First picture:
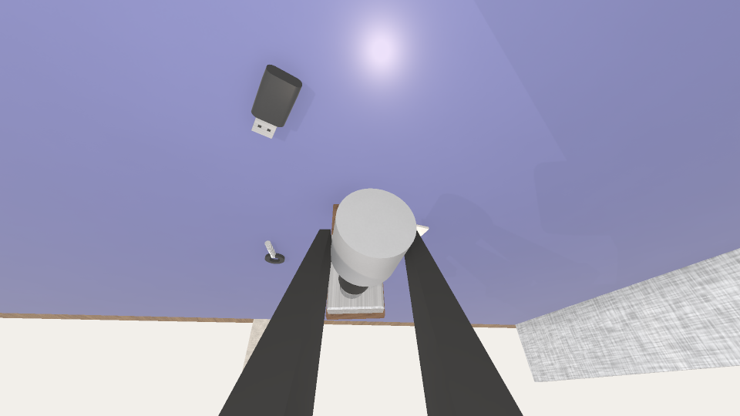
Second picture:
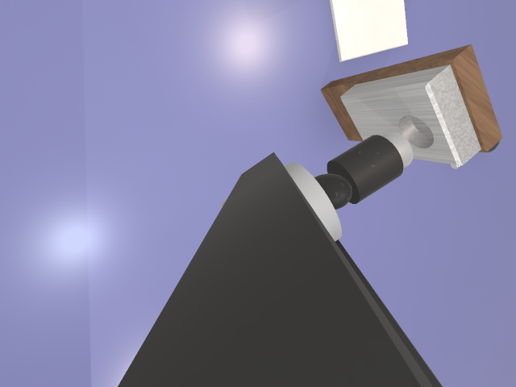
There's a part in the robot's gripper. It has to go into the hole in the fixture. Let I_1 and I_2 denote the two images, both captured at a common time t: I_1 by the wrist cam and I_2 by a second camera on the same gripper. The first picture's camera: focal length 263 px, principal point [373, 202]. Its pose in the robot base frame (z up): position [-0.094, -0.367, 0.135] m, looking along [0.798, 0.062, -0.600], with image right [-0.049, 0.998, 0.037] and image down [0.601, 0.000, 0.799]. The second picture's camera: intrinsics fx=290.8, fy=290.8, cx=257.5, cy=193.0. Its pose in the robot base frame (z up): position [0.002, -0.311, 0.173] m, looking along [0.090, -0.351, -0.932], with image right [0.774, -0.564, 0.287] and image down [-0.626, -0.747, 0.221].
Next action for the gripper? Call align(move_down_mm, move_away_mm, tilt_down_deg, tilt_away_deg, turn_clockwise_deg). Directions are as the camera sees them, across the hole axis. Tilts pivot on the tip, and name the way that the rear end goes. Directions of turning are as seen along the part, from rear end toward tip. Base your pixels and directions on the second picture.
align(-0.3, 1.8, 7, 4, 0)
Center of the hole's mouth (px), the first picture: [352, 286]
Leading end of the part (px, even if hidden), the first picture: [352, 282]
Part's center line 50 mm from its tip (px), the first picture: [367, 244]
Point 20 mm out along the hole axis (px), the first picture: [351, 274]
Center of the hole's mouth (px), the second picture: [415, 132]
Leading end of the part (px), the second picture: [397, 148]
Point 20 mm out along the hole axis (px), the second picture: [379, 162]
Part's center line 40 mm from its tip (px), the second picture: [315, 199]
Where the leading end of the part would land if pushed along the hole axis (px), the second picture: [418, 131]
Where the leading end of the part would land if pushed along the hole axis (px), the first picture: [353, 288]
